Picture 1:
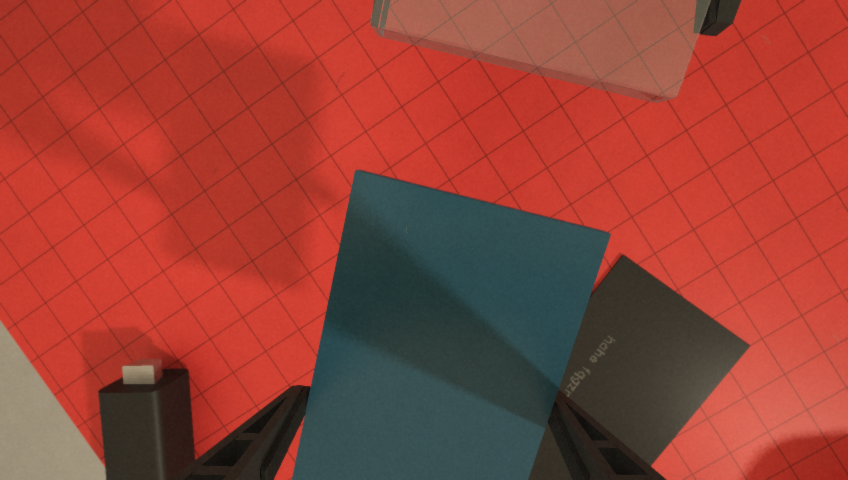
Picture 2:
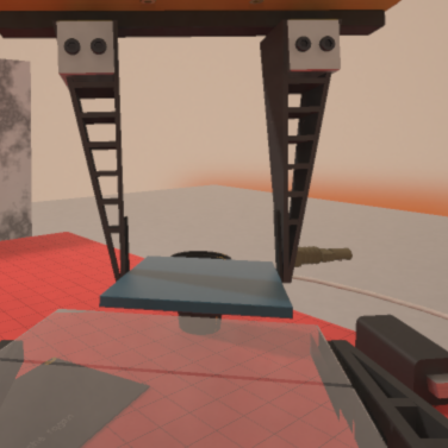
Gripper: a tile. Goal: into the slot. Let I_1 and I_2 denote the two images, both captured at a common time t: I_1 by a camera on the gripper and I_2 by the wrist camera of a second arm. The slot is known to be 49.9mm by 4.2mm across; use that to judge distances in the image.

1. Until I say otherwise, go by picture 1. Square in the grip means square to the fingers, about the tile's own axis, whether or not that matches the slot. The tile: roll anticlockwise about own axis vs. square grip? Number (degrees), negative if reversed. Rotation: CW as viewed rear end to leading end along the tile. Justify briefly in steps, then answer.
Across its leading end, its midline runs from (357, 169) to (608, 232)
Square in the fingers, that would run from (355, 169) to (605, 230)
So it's rolled about 4° anticlockwise
So: +4

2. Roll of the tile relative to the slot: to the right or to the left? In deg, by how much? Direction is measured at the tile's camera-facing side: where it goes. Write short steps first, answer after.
Across its leading end, its midline runs from (357, 169) to (608, 232)
Matched to the slot, that would run from (357, 169) to (608, 232)
So it's rolled about 0°
So: 0°
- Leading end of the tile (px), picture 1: (481, 200)
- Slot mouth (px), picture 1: (518, 65)
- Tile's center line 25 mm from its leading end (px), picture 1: (448, 321)
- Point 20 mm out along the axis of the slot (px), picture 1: (488, 177)
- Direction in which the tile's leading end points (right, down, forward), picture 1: [0.23, -0.95, -0.20]
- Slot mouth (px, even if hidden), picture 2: (183, 334)
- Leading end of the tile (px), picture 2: (193, 307)
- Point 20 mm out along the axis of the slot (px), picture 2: (192, 309)
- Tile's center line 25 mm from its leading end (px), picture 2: (200, 286)
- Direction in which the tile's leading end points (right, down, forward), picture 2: [-0.12, -0.05, -0.99]
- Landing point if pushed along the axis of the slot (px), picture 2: (183, 336)
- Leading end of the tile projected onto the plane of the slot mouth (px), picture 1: (517, 66)
